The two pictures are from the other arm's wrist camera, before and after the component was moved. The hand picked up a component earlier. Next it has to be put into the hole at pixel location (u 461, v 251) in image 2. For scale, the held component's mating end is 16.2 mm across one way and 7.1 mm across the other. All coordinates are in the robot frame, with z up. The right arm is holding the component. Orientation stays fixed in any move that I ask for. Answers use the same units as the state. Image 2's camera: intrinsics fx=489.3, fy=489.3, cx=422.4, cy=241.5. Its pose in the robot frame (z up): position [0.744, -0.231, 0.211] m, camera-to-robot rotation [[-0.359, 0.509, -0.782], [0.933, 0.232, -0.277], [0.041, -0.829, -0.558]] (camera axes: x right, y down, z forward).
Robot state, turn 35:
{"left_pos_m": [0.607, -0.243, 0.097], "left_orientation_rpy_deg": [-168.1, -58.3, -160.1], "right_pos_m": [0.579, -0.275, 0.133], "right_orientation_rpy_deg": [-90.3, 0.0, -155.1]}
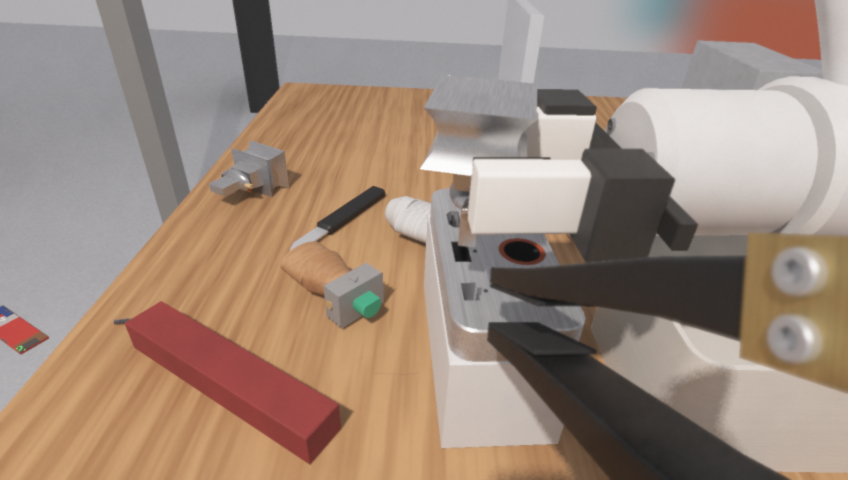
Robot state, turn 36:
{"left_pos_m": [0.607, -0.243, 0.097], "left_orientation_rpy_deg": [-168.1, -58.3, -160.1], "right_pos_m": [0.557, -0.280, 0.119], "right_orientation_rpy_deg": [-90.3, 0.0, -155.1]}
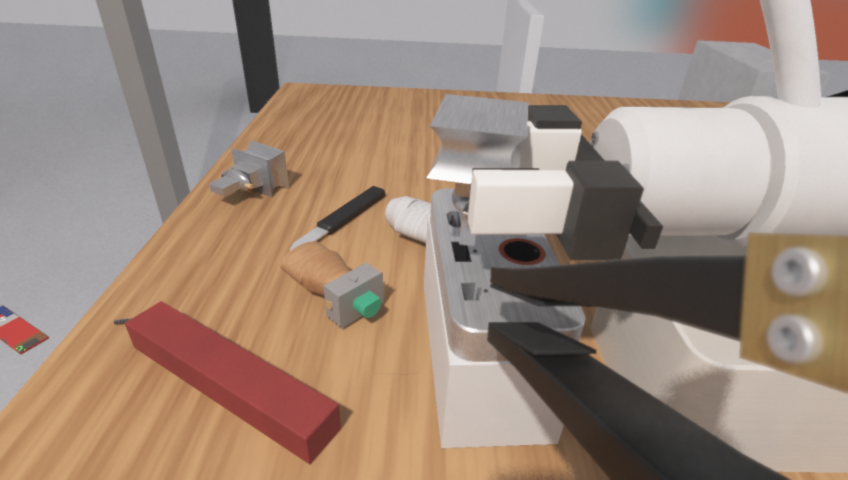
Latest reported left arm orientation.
[-168.1, -58.3, -160.1]
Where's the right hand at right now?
[0.557, -0.280, 0.119]
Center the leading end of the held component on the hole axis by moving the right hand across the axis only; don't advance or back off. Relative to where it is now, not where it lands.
[0.001, -0.003, 0.000]
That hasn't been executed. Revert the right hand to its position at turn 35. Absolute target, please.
[0.579, -0.275, 0.133]
